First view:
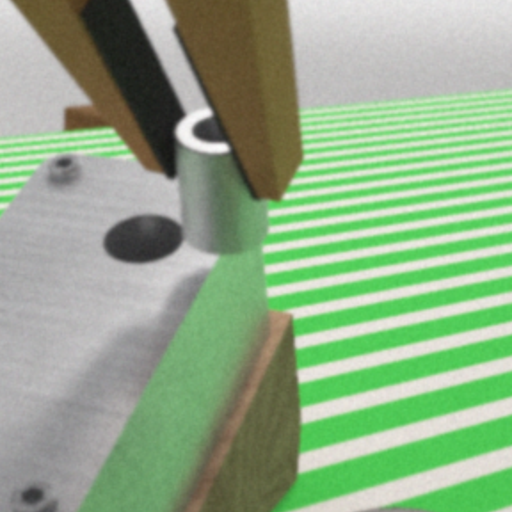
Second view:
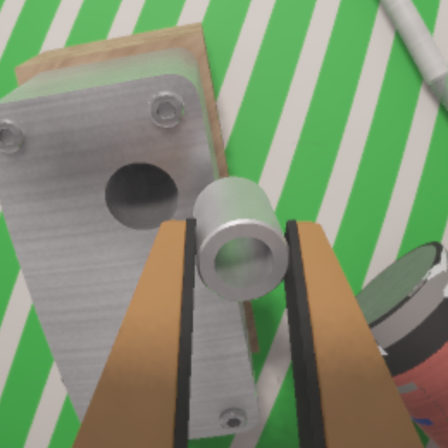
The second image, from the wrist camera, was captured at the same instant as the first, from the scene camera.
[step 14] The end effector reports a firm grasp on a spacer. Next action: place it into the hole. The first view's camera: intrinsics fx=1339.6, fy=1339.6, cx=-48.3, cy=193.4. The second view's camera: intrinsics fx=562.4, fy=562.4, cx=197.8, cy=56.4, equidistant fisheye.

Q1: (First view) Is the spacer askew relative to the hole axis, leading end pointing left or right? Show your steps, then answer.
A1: Leading end at (225, 229)
10 mm back along its center line: (221, 172)
If it were straight, that would be at (218, 173)
The difference has a component of 3.3 px right
At about 7.17 px/mm, that's 3.3 / 7.17 = 0.5 mm
Its rear end leans asin(0.5 / 10) = 3° that way, so its leading end points left
So: Left

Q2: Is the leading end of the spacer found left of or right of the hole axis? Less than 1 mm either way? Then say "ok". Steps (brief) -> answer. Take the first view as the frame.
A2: Leading end at (225, 229), hole at (143, 238)
Gap along the axis ≈ 6.2 mm
Pushed straight in, it lands at (229, 263)
Its miss has a component of 81.4 px right
Scale that way ≈ 6.66 px/mm
Offset = 81.4 / 6.66 = 12.2 mm
So: Right

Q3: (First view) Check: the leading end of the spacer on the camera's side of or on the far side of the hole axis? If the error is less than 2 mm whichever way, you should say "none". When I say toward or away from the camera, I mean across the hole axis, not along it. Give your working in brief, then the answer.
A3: The first view: leading end at (225, 229), hole at (143, 238)
The second view: leading end at (232, 213), hole at (141, 197)
Let g be the gap along the axis, d the offset away from the first view's camera, and s the offset to the right in the first view
s ≈ 12.2 mm
In the first view it looks -0.5 mm out along the axis: 0.8 g + 0.6 d - 0.02 s = -0.5
In the second view it looks -0.7 mm out along the axis: 0.41 g - 0.59 d - 0.69 s = -0.7
Solving: g = 6.2 mm, d = -8.7 mm
So: Camera's side
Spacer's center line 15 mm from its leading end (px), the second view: (242, 255)
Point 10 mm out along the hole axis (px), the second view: (135, 222)
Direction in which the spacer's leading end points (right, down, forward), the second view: [-0.03, -0.12, 0.99]
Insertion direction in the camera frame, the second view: [0.00, -0.16, 0.99]
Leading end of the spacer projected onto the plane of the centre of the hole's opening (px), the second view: (230, 198)
